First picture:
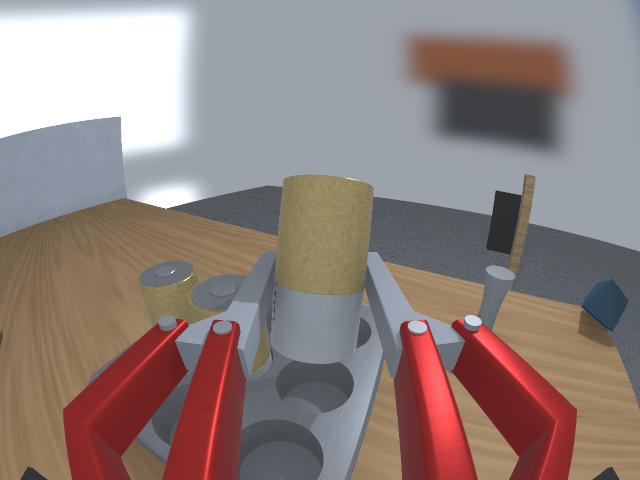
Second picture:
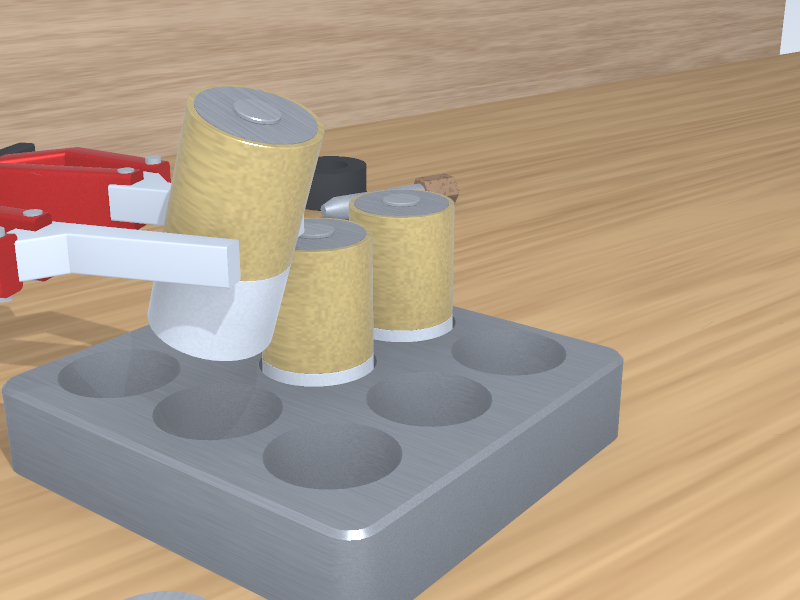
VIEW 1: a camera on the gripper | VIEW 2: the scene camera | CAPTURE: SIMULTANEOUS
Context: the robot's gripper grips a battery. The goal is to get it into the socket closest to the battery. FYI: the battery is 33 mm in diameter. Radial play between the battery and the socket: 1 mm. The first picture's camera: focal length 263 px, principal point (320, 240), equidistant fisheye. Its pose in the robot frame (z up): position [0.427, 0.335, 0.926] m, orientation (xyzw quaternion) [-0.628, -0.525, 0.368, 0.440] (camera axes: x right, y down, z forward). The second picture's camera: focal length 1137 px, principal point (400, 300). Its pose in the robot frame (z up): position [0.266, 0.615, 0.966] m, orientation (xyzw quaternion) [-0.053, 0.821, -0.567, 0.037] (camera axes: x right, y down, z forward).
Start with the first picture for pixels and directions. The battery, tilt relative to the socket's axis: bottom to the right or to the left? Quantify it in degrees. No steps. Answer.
left, 6 degrees
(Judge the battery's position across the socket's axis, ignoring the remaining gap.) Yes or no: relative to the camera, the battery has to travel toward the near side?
No
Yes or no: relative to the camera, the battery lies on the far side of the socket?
No
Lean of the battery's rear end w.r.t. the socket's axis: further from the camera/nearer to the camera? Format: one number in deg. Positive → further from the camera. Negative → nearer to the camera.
18
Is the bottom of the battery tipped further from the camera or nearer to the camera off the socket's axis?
nearer
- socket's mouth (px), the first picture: (314, 382)
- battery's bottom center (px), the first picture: (313, 344)
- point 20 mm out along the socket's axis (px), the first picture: (314, 351)
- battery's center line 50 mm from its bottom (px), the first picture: (325, 214)
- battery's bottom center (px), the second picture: (210, 324)
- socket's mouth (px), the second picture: (218, 410)
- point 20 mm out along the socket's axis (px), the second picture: (213, 341)
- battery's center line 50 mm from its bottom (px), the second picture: (247, 155)
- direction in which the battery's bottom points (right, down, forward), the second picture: [-0.26, 0.82, 0.50]
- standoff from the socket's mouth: 25 mm
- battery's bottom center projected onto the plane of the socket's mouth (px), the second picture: (216, 409)
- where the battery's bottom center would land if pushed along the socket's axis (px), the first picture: (314, 383)
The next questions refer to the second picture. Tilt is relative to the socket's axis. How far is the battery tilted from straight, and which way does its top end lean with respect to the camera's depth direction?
13 degrees, top end toward the camera
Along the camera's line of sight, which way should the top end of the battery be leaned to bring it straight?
Away from the camera
